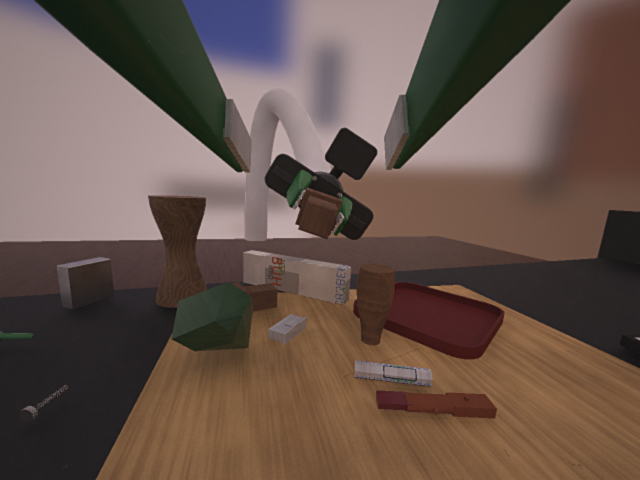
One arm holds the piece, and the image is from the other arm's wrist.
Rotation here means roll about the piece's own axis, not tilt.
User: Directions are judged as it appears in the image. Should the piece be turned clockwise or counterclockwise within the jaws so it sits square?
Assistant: Clockwise
